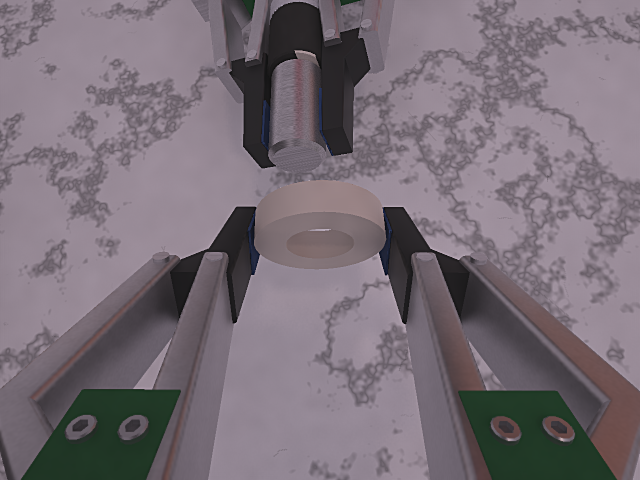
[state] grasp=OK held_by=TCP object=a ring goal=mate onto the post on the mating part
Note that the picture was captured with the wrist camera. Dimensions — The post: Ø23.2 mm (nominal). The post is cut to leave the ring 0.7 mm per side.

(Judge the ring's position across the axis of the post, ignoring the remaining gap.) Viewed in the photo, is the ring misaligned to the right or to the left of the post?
Right

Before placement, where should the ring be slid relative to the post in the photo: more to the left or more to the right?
It should be slid more to the left.

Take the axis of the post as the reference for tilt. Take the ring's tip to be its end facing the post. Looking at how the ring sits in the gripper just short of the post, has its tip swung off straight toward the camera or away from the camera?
Its tip has swung 5° away from the camera.
